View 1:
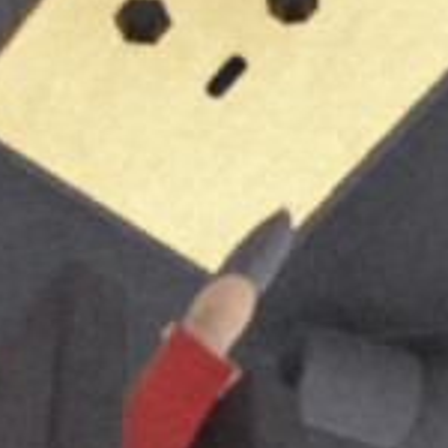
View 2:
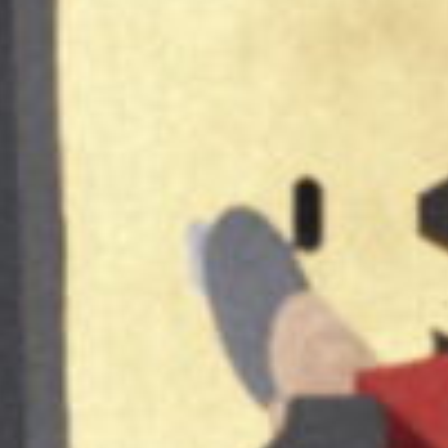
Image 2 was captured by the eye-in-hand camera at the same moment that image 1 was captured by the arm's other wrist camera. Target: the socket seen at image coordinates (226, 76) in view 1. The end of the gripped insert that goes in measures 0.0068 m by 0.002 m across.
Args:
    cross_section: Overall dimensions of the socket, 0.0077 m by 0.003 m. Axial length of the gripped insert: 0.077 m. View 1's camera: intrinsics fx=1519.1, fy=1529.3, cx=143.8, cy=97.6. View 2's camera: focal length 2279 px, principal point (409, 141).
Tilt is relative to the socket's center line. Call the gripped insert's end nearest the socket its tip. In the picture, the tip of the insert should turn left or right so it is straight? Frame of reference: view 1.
left
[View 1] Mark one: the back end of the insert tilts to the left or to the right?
left
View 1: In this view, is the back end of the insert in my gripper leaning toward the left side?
Yes
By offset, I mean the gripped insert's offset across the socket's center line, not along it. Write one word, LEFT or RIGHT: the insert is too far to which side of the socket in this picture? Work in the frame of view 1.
RIGHT
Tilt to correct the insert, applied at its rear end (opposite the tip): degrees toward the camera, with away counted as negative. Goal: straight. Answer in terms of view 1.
-17°
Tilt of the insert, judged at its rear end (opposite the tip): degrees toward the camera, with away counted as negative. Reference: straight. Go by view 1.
17°
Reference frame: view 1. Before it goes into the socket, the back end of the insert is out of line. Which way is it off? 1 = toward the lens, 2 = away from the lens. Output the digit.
1
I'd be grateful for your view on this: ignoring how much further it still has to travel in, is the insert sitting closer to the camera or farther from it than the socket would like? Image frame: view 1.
farther
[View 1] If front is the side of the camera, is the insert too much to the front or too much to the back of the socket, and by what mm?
Too much to the back, 7.7 mm.
